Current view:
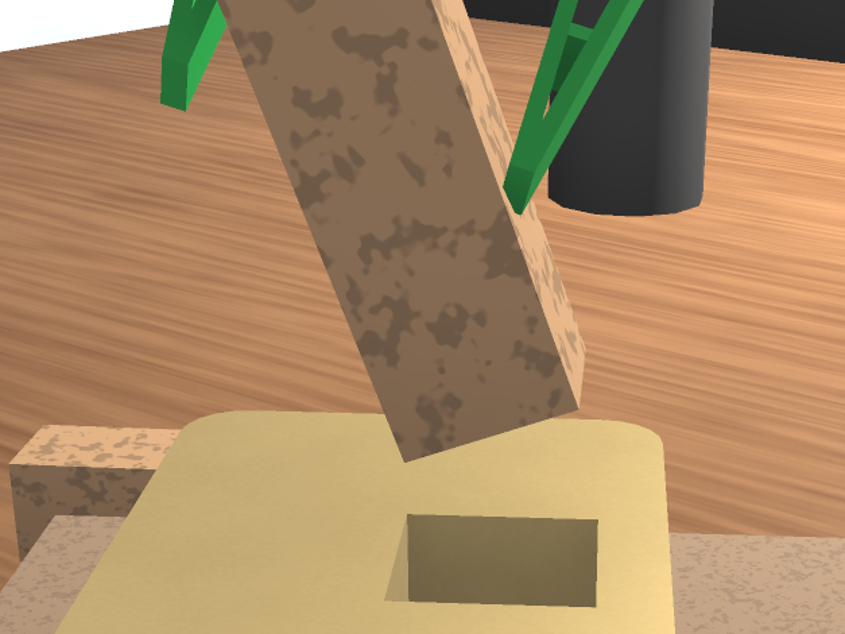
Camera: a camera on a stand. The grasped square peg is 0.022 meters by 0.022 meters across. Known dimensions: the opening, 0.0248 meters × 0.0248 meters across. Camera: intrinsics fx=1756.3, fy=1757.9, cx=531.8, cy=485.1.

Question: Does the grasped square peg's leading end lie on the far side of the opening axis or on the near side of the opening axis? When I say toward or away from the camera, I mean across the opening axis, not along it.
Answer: Far side
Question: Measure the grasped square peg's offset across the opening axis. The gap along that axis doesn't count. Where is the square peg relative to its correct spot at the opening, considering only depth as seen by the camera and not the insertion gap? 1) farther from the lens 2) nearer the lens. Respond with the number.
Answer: 1
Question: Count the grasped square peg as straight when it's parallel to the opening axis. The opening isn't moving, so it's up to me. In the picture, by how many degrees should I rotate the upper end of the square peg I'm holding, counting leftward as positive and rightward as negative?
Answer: -20°
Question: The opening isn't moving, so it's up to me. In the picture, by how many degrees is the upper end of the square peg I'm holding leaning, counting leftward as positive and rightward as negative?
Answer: 20°
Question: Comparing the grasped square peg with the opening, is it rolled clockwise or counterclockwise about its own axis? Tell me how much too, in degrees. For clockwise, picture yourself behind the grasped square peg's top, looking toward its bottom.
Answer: Clockwise, 1°
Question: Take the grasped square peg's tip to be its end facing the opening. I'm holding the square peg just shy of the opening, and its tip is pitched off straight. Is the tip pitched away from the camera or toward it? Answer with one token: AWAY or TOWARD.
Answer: TOWARD
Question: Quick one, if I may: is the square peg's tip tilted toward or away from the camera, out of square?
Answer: Toward
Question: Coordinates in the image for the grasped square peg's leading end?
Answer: [498, 403]
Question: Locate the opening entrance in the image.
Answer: [496, 558]
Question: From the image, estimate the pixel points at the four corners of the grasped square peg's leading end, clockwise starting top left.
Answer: [426, 398], [585, 348], [579, 409], [404, 463]
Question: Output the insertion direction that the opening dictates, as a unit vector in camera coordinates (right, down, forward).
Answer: [-0.01, 0.92, 0.40]
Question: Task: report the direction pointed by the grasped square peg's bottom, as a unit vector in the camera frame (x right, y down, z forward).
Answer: [0.33, 0.88, 0.35]
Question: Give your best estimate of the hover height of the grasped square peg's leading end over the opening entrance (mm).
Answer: 17.0 mm
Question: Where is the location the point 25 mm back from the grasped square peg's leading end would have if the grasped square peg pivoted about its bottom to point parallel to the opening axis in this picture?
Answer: [499, 205]
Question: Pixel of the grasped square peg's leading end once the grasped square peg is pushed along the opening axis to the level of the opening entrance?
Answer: [497, 528]
